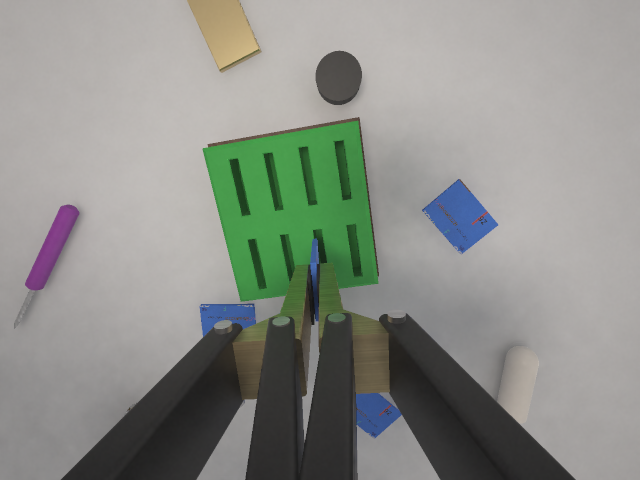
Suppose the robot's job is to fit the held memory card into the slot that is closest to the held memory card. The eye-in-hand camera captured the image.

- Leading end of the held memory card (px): (316, 263)
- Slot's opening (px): (321, 255)
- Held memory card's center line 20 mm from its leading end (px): (316, 280)
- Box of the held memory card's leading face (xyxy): [312, 238, 321, 287]
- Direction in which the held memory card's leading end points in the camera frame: [0.02, -0.28, 0.96]
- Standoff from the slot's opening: 5 mm
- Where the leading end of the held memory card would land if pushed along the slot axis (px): (317, 259)
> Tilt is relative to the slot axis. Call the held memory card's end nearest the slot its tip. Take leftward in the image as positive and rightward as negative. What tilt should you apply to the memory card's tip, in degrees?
-1.6°
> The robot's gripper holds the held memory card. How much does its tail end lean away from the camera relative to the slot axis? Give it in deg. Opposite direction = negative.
-0.7
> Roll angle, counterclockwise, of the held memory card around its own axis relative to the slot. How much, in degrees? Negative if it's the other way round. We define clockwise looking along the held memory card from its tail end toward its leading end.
-4.8
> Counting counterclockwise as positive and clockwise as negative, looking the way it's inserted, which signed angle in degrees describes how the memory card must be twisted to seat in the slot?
4.8°
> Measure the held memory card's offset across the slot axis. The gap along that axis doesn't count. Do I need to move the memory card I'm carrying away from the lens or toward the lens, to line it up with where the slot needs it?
I need to move it toward the lens.
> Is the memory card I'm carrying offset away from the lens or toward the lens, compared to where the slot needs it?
It's offset away from the lens.
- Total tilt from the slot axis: 1.7°
